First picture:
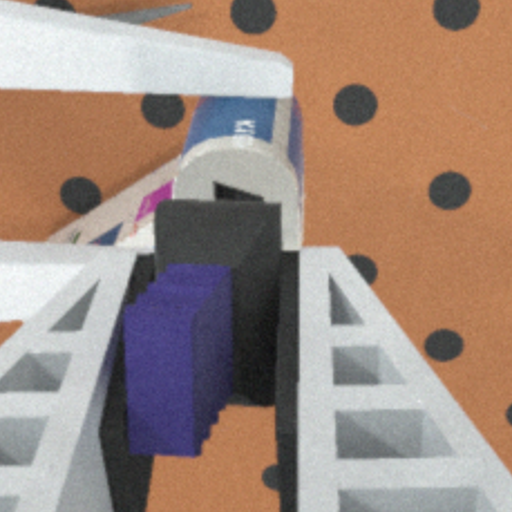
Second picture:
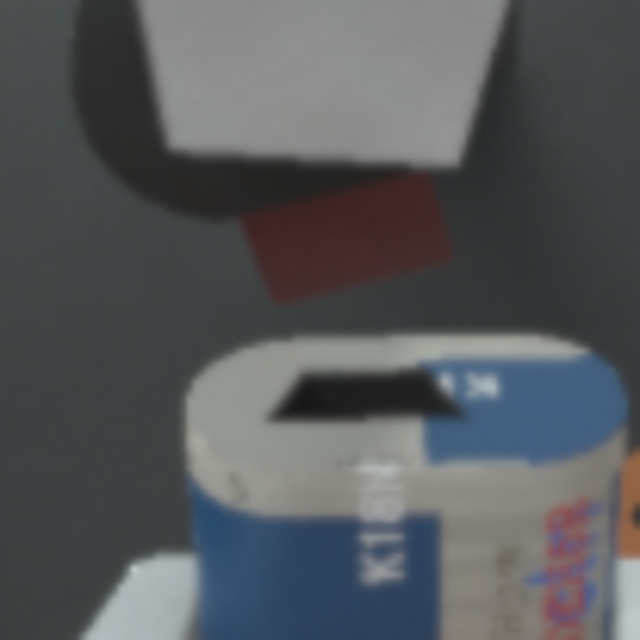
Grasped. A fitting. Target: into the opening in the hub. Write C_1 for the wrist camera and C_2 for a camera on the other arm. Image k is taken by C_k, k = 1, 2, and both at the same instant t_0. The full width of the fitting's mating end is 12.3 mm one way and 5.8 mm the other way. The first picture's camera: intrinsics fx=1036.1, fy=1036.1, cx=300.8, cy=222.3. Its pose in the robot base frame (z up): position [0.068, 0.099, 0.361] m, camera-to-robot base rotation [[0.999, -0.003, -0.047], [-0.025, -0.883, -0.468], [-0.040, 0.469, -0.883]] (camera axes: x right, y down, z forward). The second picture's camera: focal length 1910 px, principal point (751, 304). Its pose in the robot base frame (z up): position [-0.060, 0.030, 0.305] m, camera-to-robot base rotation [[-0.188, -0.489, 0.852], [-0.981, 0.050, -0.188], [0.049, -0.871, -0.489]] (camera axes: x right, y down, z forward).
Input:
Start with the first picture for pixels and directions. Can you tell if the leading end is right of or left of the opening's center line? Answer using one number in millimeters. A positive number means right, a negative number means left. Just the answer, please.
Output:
+2.1
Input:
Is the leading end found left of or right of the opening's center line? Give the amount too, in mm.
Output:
2.1 mm right
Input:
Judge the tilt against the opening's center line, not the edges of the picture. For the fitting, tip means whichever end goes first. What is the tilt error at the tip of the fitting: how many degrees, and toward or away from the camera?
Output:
15° away from the camera
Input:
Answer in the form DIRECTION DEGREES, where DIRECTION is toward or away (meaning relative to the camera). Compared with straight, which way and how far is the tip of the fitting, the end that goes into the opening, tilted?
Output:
away 15
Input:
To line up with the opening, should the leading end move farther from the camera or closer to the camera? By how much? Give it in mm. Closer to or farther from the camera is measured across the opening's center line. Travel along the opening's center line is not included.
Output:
0.4 mm farther
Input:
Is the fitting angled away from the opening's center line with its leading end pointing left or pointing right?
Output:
Right
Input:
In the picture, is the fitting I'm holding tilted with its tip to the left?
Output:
No
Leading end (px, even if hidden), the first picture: (251, 259)
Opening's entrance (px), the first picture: (240, 224)
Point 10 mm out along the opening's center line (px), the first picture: (234, 262)
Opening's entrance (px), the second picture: (366, 394)
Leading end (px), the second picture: (364, 260)
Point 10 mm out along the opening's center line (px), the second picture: (364, 263)
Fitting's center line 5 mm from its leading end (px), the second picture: (342, 199)
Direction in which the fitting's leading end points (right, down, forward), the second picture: [0.17, 0.78, 0.61]
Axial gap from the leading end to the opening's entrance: 9.1 mm
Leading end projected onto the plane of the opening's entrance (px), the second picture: (366, 377)
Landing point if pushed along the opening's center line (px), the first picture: (256, 224)
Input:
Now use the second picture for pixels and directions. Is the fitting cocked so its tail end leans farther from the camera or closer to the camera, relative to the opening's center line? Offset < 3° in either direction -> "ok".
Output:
Closer
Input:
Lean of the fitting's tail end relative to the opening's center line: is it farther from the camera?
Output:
No
